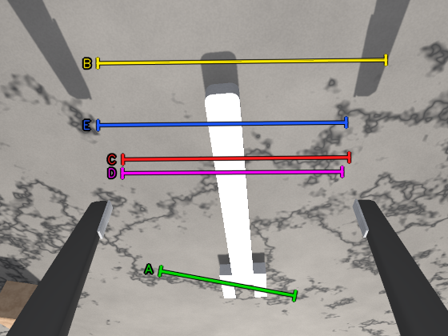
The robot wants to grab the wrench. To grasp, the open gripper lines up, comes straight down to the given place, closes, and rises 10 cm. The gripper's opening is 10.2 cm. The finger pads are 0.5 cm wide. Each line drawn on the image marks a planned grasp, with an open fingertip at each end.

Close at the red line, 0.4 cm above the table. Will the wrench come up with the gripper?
Yes.
